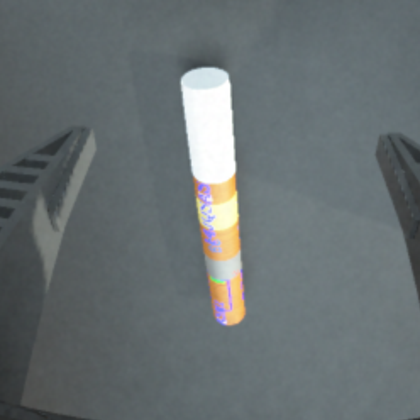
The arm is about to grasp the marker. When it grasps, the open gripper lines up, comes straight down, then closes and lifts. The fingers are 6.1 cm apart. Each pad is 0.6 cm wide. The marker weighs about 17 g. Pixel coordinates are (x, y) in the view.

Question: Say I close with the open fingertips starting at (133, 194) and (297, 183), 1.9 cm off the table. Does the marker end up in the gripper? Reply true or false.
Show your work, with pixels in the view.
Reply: Way in: clear.
Between the pads: nothing. They close 0.3 cm short of it.
Answer: false
